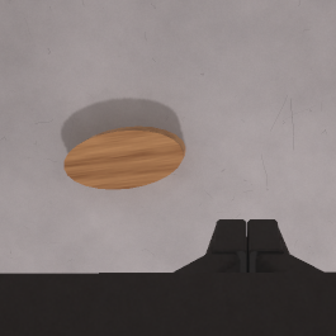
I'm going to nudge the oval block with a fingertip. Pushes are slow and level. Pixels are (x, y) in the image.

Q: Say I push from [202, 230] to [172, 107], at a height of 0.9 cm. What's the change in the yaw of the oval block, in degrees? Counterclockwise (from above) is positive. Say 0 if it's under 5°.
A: 42

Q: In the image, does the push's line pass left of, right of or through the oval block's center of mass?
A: Right of it

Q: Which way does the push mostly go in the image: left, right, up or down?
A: up
